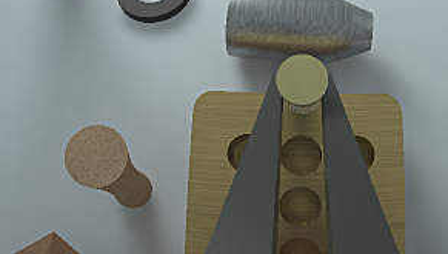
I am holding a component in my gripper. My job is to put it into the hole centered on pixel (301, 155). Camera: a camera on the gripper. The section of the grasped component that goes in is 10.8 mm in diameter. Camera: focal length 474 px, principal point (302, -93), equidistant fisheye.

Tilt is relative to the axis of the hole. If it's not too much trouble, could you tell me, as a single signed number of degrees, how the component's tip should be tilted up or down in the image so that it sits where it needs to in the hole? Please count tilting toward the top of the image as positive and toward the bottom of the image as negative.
-3°
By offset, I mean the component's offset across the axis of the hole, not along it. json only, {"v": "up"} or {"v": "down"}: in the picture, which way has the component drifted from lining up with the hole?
{"v": "up"}
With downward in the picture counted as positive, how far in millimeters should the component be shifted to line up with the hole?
+18.7 mm
